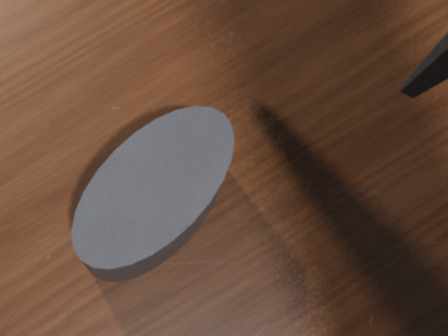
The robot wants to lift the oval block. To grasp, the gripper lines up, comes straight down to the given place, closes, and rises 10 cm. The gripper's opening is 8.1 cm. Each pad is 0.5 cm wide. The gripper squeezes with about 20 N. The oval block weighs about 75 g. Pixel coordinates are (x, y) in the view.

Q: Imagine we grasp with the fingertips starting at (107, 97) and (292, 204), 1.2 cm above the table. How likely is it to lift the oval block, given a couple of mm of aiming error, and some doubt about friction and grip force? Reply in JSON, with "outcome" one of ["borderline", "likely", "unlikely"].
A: {"outcome": "borderline"}
